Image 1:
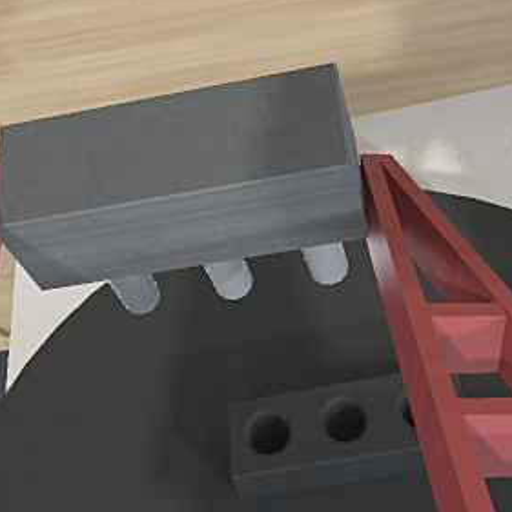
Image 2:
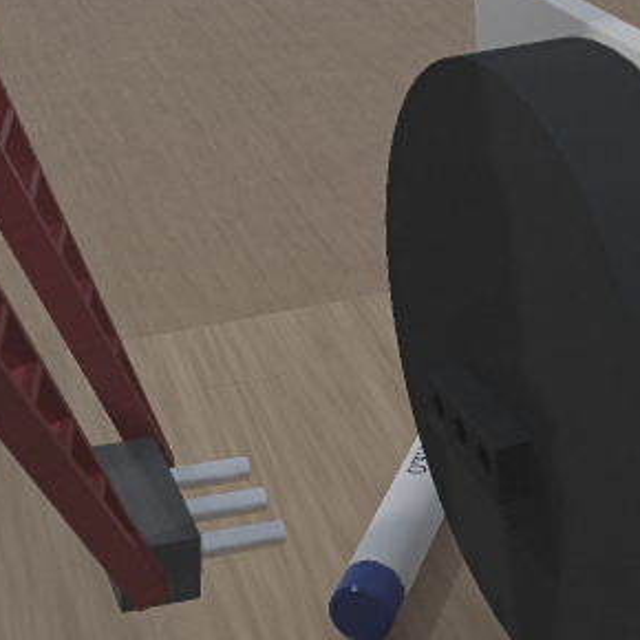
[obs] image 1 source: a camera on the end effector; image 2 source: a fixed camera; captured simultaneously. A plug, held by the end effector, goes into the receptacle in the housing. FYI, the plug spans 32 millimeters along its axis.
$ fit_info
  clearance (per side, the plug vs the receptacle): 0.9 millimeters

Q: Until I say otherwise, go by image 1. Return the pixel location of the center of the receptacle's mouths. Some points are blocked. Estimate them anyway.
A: (343, 419)
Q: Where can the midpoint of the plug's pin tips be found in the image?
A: (234, 282)
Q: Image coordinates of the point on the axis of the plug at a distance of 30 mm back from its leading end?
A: (169, 155)
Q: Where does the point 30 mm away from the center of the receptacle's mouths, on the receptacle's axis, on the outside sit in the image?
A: (306, 322)
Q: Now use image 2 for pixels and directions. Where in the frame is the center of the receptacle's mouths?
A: (459, 435)
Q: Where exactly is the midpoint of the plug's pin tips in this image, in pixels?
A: (263, 499)
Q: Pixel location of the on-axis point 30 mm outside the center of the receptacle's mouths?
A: (324, 470)
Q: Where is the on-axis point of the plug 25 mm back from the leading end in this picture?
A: (137, 520)
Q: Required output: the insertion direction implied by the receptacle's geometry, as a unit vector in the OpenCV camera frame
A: [0.92, -0.17, 0.36]
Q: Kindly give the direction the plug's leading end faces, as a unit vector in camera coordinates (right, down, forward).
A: [0.92, -0.07, 0.39]
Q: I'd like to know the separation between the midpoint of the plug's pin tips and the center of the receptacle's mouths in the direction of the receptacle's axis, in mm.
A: 44.6 mm
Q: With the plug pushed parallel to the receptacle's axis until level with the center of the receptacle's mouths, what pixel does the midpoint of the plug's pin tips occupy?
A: (472, 444)
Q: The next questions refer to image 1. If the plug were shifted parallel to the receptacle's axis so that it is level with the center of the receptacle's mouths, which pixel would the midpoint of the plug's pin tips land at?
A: (303, 434)
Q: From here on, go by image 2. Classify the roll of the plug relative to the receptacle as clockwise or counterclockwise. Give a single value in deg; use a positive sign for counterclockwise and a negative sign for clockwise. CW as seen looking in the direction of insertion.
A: -2
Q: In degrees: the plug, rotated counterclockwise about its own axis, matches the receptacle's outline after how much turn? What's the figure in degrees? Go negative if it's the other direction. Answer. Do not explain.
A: 2
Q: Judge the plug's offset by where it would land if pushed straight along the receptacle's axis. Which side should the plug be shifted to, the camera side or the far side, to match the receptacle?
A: The far side, 6.2 mm.
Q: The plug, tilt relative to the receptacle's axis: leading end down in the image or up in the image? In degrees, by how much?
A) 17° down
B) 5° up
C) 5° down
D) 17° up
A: C
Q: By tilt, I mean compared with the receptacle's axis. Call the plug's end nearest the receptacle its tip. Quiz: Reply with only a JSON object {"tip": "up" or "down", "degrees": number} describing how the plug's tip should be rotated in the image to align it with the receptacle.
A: {"tip": "up", "degrees": 5}
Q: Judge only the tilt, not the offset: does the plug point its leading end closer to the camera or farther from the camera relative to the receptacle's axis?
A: Farther
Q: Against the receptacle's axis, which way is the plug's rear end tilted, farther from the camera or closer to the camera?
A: Closer
